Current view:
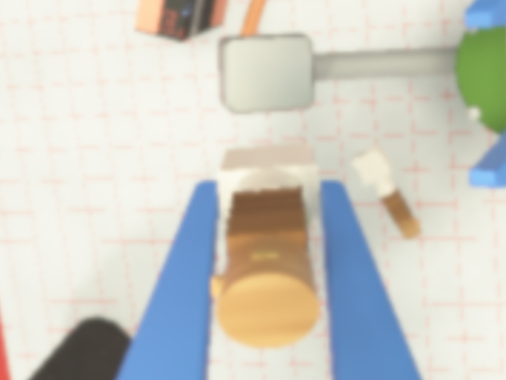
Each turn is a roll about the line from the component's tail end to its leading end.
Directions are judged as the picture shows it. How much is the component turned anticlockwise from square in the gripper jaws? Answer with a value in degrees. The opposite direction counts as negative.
5
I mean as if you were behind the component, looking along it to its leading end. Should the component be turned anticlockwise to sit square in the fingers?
No
